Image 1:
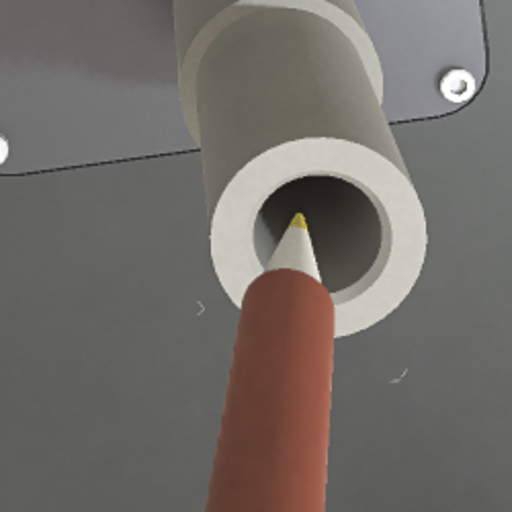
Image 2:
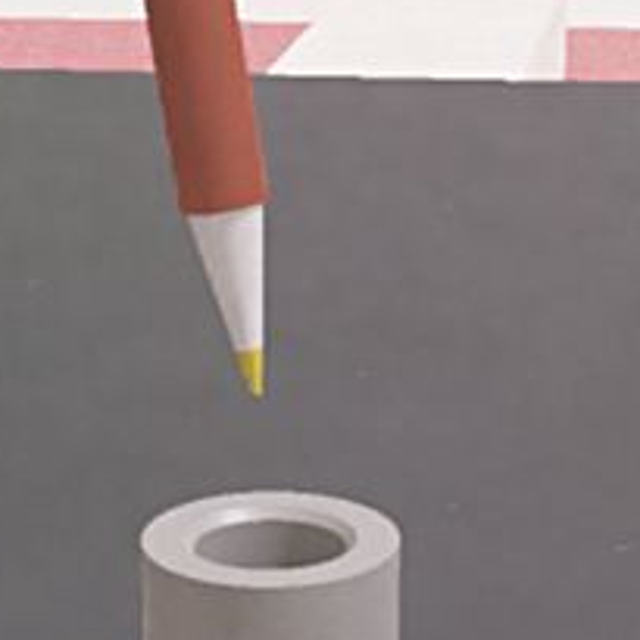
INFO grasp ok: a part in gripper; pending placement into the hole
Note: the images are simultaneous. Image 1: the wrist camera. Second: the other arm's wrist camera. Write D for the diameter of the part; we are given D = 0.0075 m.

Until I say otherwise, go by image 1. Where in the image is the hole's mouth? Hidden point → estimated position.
(318, 239)
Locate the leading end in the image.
(299, 216)
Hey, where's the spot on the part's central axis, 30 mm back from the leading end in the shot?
(275, 416)
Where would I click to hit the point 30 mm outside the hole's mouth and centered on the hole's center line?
(367, 433)
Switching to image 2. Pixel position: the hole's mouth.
(270, 537)
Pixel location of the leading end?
(256, 393)
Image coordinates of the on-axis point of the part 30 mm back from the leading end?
(195, 38)
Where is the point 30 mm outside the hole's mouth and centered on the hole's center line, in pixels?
(268, 181)
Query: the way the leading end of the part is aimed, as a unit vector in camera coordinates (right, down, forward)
[0.18, 0.93, 0.32]
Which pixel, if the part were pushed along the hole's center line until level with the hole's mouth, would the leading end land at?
(257, 502)
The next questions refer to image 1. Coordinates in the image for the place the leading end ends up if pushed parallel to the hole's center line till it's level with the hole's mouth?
(287, 167)
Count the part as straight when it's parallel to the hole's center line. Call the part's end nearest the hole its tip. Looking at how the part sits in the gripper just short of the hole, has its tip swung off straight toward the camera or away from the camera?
Its tip has swung 3° away from the camera.
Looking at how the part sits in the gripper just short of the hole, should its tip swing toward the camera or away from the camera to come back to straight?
Its tip should swing 3° toward the camera.
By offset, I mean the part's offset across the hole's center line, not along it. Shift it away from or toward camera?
Away
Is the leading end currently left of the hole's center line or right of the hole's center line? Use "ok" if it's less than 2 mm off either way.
ok
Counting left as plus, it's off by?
1.3 mm
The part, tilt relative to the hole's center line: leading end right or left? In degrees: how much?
Right, 9°
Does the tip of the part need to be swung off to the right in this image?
No.
